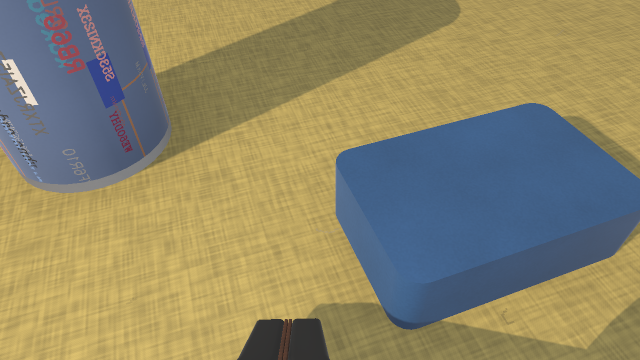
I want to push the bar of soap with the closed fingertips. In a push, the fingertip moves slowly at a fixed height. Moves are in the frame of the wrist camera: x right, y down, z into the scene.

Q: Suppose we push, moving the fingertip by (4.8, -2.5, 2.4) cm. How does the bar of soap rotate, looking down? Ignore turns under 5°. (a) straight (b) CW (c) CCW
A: a

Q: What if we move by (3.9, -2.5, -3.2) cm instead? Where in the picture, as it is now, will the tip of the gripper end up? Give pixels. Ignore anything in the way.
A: (467, 274)
